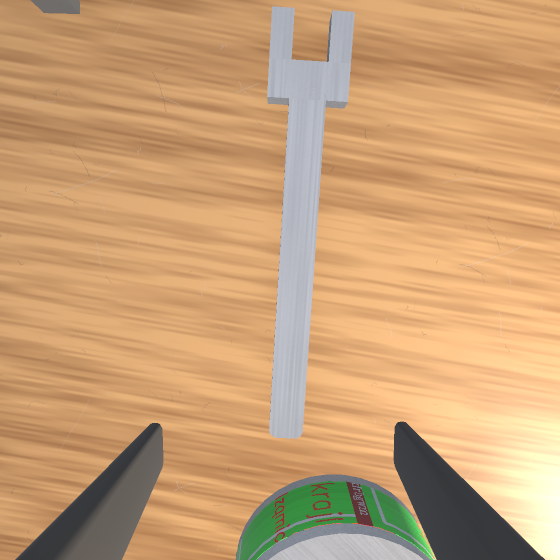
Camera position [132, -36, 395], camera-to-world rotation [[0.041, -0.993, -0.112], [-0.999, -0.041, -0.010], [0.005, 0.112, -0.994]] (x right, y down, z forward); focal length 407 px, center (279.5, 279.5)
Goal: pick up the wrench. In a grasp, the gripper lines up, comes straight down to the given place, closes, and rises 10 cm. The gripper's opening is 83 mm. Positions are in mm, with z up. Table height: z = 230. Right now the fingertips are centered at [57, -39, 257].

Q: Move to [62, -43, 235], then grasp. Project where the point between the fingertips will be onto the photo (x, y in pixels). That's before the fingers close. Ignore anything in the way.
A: [287, 404]

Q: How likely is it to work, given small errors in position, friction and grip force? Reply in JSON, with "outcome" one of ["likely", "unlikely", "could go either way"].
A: {"outcome": "likely"}

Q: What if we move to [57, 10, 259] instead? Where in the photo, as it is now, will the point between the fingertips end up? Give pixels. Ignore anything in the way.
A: [140, 442]

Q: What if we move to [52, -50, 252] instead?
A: [307, 450]

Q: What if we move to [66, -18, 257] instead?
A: [220, 417]

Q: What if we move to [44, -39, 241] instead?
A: [277, 453]
